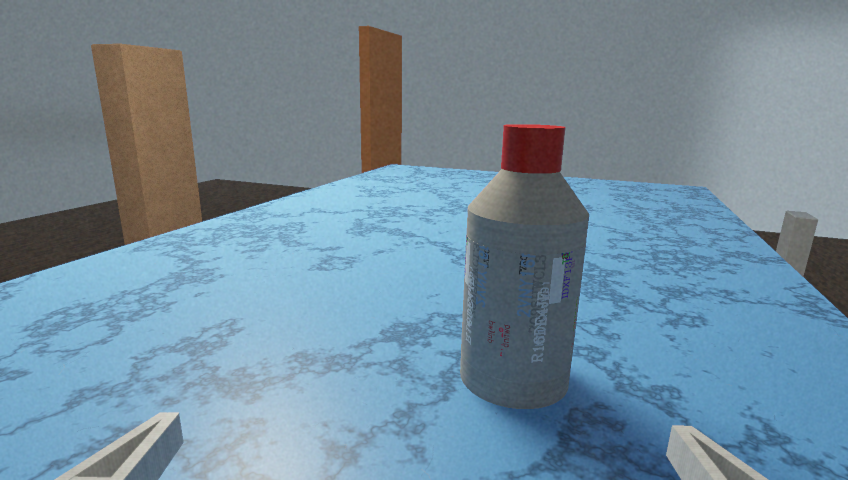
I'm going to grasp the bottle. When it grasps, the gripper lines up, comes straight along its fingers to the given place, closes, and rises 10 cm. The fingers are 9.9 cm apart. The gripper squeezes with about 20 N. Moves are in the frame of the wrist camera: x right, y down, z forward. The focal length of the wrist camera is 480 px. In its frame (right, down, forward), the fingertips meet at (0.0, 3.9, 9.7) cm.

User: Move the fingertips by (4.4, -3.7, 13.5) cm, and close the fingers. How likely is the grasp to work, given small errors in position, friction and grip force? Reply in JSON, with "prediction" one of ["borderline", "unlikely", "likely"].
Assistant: {"prediction": "borderline"}
